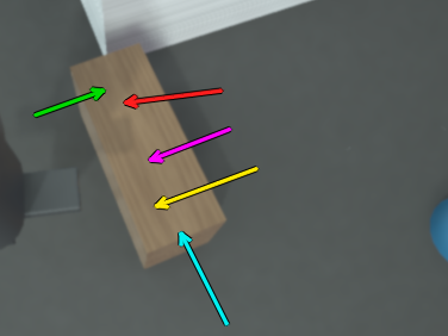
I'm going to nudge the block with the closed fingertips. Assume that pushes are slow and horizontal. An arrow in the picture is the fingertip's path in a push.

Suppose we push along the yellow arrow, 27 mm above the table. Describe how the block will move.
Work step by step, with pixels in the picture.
The push goes from (256, 168) to (156, 205).
In the picture, it goes mostly left.
The center of mass is at (141, 158).
The push's line passes below the center of mass.
Pushing left, below the center of mass, turns it clockwise.
Answer: It slides, and turns clockwise by about 30° (seen from above).
